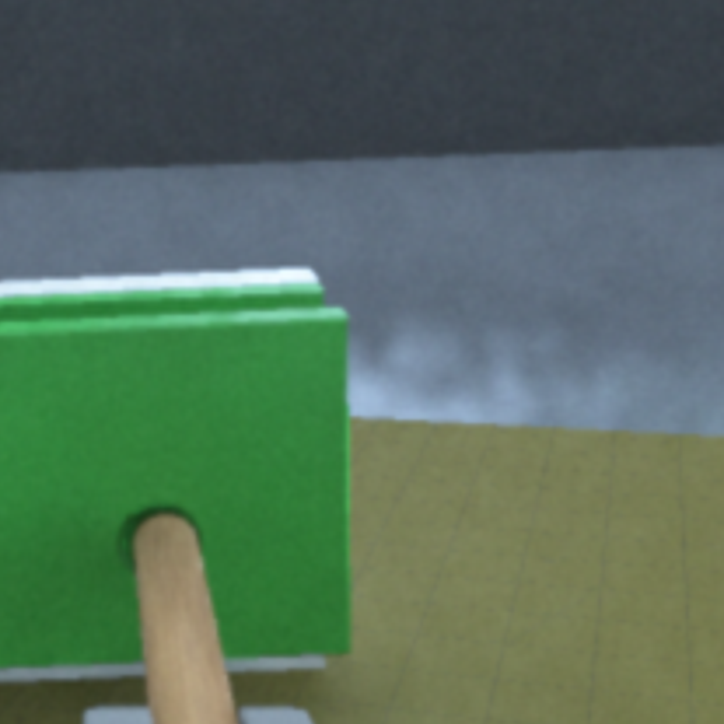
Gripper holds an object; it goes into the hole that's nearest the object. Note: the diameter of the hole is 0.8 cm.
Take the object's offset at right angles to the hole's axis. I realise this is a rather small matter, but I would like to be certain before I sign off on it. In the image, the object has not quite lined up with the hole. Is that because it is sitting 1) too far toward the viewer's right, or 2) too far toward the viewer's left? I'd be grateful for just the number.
1
